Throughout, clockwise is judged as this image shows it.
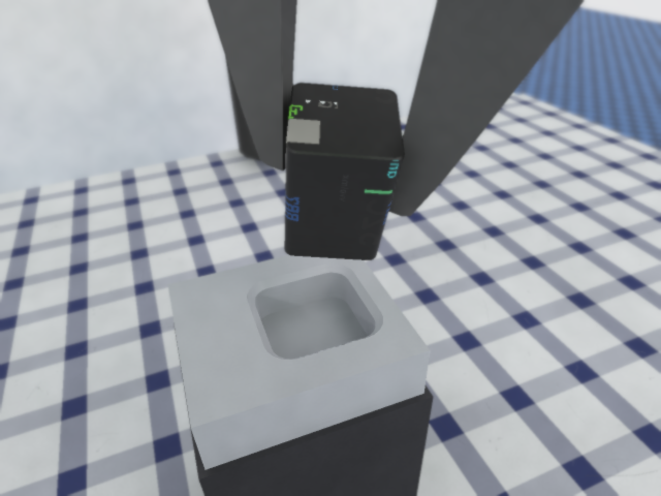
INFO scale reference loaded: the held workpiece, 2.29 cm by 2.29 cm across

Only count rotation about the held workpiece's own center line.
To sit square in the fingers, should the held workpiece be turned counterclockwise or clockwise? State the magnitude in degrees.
23.4° clockwise

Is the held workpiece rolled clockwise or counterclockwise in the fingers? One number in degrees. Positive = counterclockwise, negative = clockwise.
23.4
